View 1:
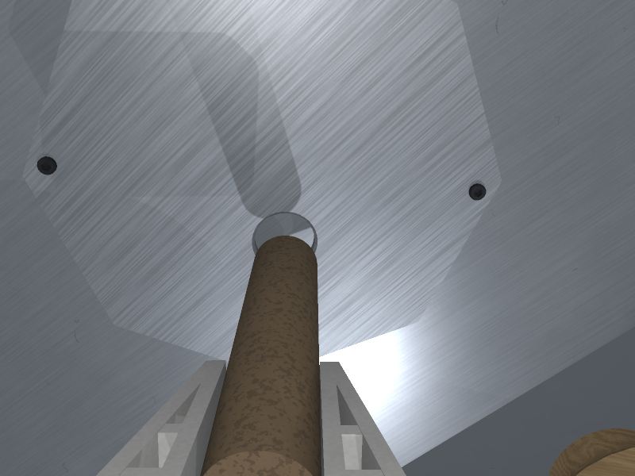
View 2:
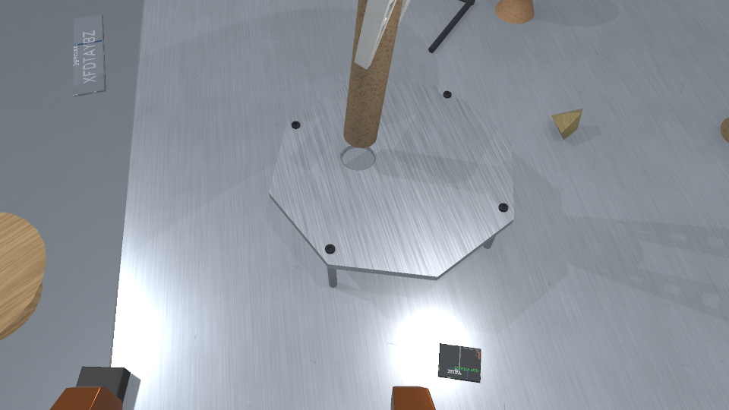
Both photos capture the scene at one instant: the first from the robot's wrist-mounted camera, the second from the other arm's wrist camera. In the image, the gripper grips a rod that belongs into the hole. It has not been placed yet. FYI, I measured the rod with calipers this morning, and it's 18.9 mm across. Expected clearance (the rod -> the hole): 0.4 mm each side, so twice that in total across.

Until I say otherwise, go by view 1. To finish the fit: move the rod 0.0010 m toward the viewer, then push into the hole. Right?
No. That move goes the wrong way. Tilt the rod's tail end 4° to the right and 4° away from the viewer, pivoting on its leading end. Move the rod 0.0010 m away from the viewer. Then guide it straight in.
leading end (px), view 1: (285, 265)
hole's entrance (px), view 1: (284, 242)
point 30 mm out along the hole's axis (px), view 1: (288, 285)
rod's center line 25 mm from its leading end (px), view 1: (281, 302)
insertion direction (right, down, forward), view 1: [-0.08, -0.40, 0.91]
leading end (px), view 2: (360, 135)
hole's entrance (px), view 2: (358, 155)
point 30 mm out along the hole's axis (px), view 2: (358, 121)
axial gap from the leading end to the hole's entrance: 0.0190 m
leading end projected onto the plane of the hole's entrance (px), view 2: (359, 156)
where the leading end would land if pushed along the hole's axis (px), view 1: (283, 239)
